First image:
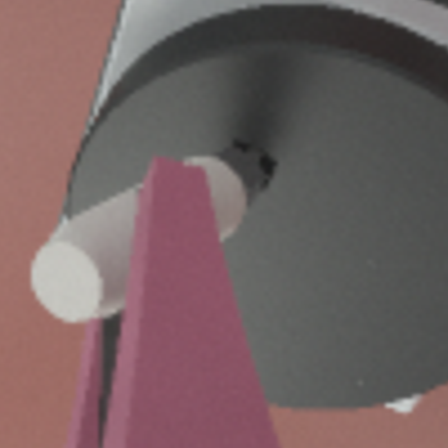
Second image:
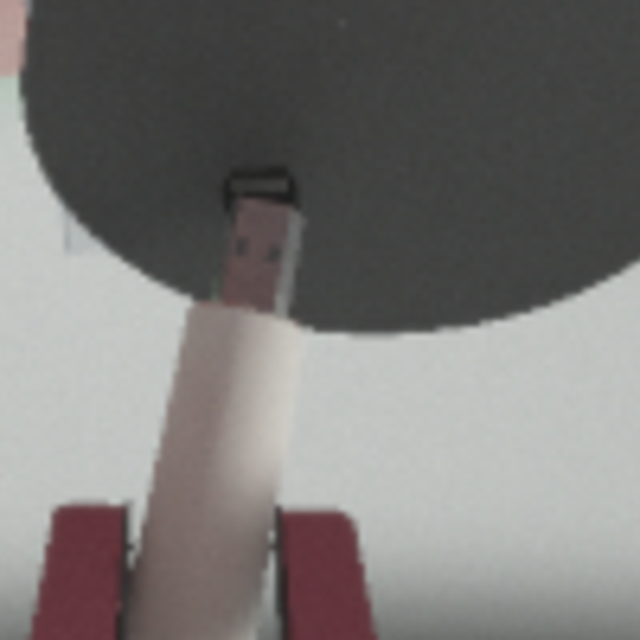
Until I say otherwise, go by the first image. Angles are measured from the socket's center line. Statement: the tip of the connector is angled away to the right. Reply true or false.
true

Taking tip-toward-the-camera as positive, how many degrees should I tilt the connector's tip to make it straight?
16 degrees

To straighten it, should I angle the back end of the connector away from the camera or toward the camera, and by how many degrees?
Away from the camera, 16 degrees
